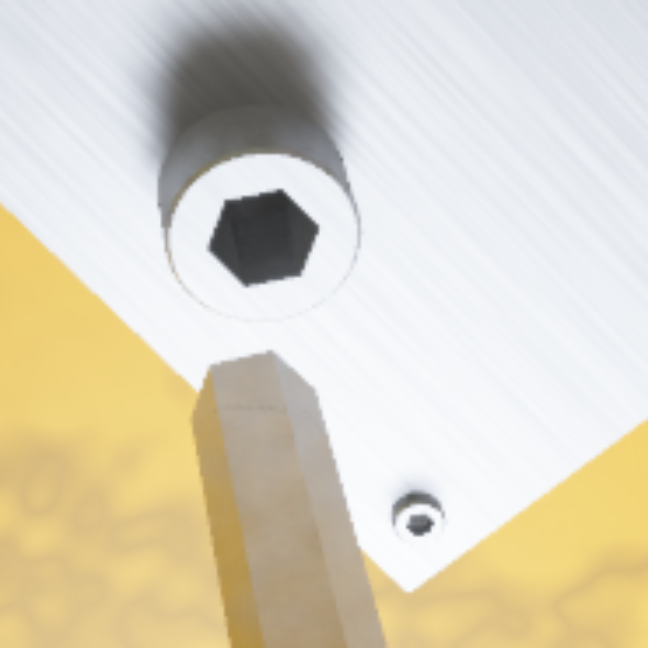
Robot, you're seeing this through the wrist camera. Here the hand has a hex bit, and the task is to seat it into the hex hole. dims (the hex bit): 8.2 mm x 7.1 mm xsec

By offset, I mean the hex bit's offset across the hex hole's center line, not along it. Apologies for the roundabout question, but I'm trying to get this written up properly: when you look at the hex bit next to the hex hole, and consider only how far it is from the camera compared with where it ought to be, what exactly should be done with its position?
Move it farther from the camera
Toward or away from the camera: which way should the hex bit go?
Away from the camera
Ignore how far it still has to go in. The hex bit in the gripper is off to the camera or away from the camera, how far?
To the camera, 3 mm.
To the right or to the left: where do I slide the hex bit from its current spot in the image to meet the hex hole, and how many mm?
To the right, 3 mm
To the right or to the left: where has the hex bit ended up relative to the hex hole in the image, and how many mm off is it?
To the left, 3 mm
